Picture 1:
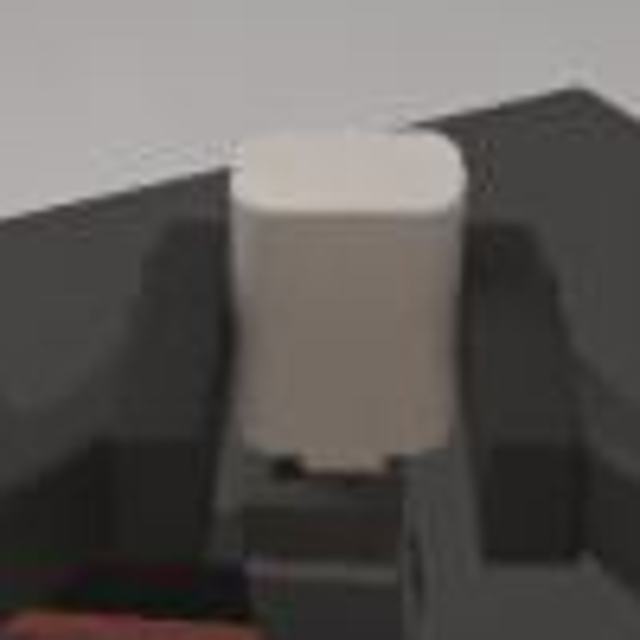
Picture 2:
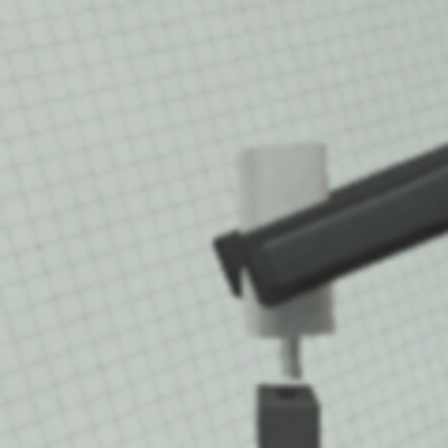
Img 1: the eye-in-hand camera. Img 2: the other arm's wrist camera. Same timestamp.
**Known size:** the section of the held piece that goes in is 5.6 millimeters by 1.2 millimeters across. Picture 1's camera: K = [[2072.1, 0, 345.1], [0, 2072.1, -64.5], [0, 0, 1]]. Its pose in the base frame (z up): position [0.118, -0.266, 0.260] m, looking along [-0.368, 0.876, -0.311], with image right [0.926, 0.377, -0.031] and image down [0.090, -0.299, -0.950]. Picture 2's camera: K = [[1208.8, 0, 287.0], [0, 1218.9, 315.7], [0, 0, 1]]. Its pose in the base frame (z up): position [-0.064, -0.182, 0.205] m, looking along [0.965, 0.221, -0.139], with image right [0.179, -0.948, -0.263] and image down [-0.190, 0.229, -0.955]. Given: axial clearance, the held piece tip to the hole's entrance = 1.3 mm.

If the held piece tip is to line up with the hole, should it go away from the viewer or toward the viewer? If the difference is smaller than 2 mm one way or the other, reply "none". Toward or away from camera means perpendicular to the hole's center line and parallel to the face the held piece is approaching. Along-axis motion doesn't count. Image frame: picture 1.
none

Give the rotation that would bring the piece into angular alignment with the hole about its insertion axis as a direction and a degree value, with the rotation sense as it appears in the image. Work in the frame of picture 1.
clockwise 8 deg

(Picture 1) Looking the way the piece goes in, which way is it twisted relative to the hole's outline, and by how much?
Counterclockwise, 8°

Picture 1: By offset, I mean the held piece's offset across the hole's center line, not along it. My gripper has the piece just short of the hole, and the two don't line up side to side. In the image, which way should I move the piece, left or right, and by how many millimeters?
Left, 2 mm

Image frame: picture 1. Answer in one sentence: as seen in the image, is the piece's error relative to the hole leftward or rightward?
Its error is rightward.

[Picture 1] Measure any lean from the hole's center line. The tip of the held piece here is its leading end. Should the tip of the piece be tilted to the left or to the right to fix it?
The tip should be tilted to the right.
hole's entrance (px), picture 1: [319, 467]
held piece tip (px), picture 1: [345, 463]
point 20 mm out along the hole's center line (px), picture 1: [294, 254]
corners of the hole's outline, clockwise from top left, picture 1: [277, 455], [365, 458], [362, 479], [273, 476]
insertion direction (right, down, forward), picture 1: [0.08, 0.84, 0.54]
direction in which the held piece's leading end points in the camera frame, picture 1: [-0.01, 0.86, 0.51]
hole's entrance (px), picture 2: [286, 392]
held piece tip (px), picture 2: [291, 377]
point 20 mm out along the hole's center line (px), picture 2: [286, 212]
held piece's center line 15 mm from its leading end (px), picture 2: [284, 244]
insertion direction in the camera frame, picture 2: [0.00, 0.99, 0.14]
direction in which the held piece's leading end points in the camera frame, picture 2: [0.06, 1.00, 0.06]
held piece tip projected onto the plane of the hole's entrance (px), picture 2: [291, 389]
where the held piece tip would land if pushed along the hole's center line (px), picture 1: [346, 476]
